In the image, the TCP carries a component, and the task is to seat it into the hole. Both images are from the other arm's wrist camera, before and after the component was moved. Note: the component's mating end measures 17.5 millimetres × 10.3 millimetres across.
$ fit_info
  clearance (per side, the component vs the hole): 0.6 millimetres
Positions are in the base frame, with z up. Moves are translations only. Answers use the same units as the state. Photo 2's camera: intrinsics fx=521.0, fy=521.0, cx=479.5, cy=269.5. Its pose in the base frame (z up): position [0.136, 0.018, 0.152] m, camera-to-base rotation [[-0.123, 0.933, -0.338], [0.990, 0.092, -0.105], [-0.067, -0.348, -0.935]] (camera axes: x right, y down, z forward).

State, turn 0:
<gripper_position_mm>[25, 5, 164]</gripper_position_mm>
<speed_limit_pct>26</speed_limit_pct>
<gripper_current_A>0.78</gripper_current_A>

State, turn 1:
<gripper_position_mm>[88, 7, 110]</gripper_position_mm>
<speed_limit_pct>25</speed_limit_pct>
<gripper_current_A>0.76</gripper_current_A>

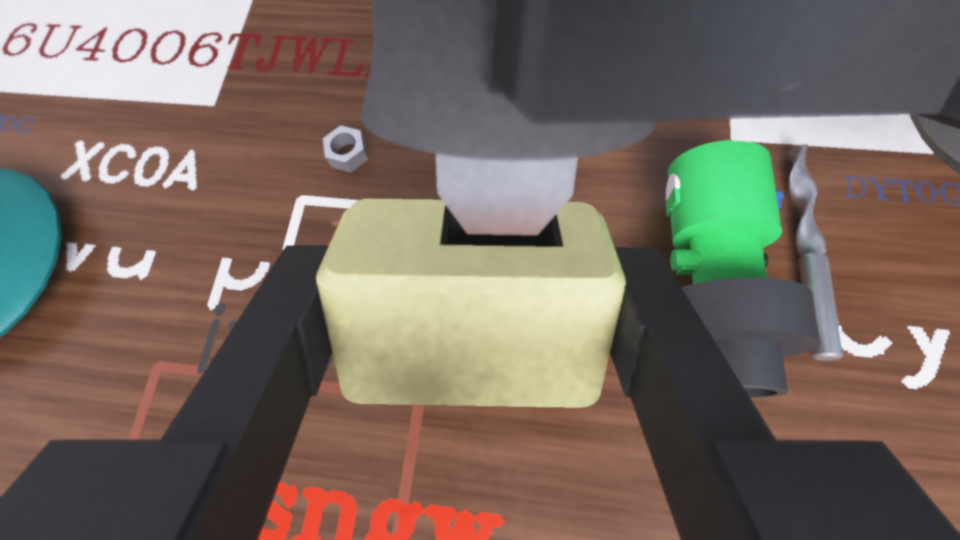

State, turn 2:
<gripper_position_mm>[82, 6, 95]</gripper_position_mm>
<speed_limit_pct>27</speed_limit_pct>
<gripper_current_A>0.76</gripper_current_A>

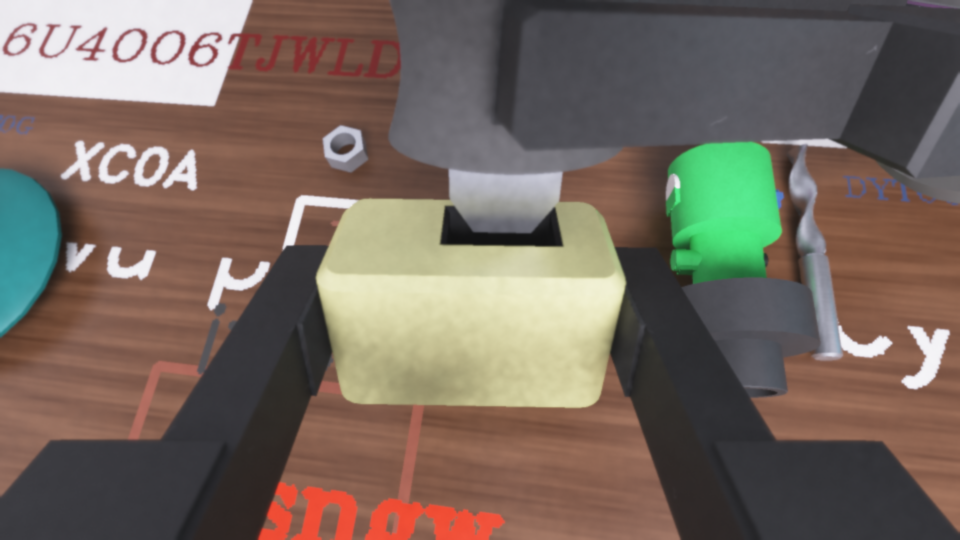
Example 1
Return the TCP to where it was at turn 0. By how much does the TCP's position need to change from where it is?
[-57, -1, 69]

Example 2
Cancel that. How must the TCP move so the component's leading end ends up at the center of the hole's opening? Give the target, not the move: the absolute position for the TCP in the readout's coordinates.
[82, 6, 95]

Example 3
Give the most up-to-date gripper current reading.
0.76 A
